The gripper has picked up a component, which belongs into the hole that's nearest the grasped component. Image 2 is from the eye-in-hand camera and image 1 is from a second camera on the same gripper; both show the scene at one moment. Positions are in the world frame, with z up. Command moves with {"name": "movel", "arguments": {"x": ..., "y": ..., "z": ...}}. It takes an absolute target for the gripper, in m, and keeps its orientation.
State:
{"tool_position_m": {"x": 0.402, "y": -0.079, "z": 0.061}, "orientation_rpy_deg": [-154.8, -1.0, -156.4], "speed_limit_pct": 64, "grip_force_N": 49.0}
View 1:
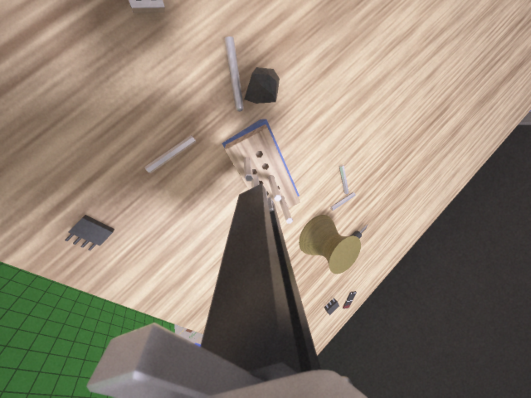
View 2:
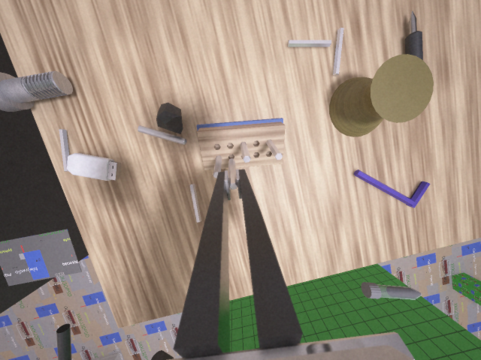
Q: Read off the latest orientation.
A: [-154.8, -1.0, -156.4]
